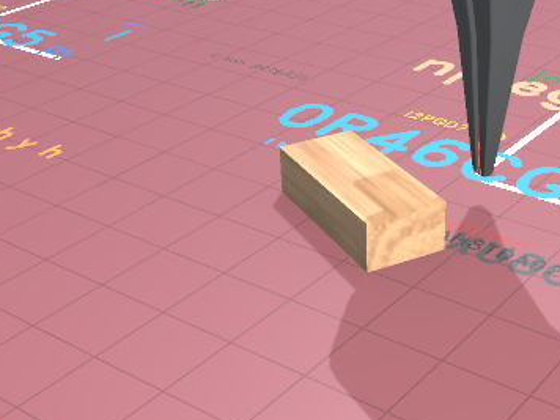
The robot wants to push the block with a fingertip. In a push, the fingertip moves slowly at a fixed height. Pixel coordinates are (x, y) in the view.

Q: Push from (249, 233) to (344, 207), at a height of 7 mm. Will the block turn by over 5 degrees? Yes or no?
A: No
